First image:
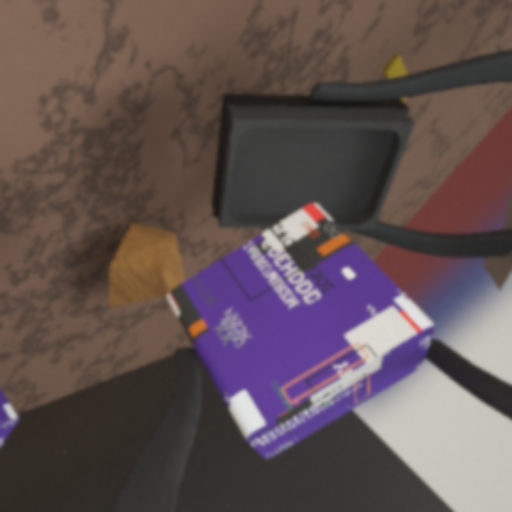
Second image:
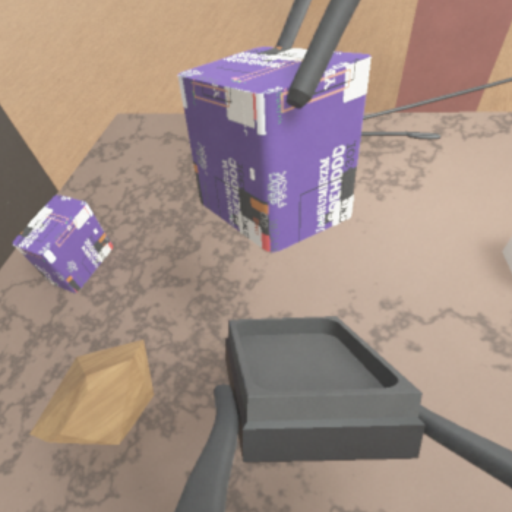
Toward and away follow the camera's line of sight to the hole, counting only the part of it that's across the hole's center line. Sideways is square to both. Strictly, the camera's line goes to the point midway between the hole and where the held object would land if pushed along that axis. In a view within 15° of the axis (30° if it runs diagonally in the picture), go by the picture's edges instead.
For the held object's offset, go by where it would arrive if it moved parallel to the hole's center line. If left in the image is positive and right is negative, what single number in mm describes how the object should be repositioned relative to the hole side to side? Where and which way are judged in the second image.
-15.5 mm

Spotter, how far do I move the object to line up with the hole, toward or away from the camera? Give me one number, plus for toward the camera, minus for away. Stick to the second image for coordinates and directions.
+27.5 mm

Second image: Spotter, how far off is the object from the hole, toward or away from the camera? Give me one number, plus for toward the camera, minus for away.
-27.5 mm

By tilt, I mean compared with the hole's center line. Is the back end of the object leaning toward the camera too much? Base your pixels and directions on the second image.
Yes

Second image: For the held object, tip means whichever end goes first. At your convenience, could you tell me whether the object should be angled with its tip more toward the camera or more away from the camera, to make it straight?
Toward

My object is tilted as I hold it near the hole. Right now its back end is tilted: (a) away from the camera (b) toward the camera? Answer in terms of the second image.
b

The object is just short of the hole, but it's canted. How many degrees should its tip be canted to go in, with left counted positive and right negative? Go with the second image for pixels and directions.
+2.5°

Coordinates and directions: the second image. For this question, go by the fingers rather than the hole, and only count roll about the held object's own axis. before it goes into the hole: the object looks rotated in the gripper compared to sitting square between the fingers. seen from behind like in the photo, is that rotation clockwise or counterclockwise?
counterclockwise

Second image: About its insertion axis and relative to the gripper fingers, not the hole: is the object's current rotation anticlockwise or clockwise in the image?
anticlockwise

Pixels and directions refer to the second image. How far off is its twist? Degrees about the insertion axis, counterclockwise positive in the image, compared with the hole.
+24.9
